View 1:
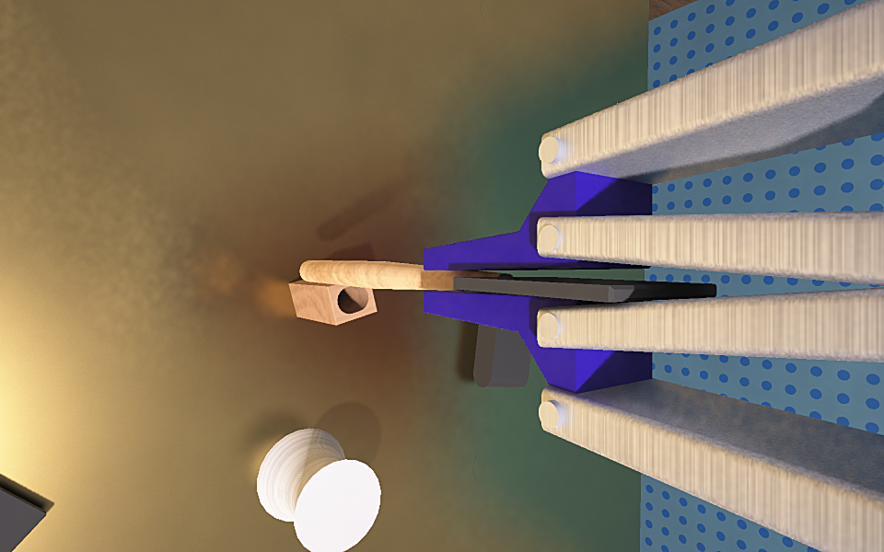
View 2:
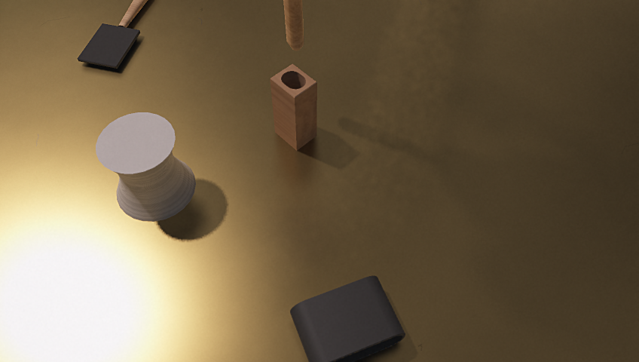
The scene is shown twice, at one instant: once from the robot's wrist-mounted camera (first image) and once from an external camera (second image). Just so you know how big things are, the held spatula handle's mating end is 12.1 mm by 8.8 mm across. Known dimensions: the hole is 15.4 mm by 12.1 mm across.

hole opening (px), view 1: [353, 299]
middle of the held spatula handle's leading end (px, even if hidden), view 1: [310, 270]
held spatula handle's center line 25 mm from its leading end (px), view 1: [334, 272]
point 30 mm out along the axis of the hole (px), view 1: [386, 303]
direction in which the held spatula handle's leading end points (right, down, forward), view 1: [-0.57, -0.03, 0.82]
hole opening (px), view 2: [293, 79]
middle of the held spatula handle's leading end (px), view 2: [295, 46]
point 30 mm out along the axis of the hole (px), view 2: [291, 39]
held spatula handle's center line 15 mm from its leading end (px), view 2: [294, 26]
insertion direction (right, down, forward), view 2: [-0.01, 0.56, 0.83]
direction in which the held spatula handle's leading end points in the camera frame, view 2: [0.01, 0.56, 0.83]
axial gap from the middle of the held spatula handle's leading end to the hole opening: 3.0 mm
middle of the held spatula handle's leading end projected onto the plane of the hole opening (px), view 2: [295, 50]
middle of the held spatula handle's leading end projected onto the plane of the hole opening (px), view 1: [308, 270]
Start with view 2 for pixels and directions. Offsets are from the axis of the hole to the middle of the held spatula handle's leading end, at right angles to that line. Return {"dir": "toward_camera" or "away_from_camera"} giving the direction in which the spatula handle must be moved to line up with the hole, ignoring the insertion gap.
{"dir": "toward_camera"}
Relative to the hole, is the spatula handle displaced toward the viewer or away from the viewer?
Away from the viewer
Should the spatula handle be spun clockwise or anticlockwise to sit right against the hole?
anticlockwise
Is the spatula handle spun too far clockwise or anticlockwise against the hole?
clockwise
